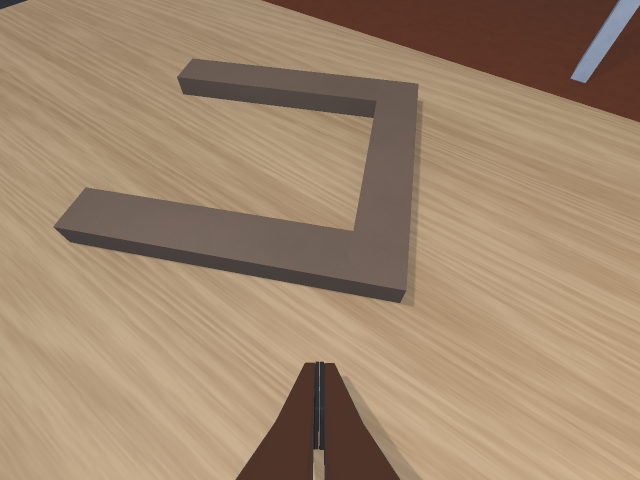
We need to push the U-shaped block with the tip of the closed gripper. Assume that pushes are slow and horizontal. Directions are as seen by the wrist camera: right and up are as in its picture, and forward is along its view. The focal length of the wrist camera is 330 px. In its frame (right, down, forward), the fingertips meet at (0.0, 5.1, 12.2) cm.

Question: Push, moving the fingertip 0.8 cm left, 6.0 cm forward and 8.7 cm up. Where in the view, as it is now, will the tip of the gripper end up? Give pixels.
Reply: (305, 175)

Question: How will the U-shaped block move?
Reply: It slides along with almost no turn.
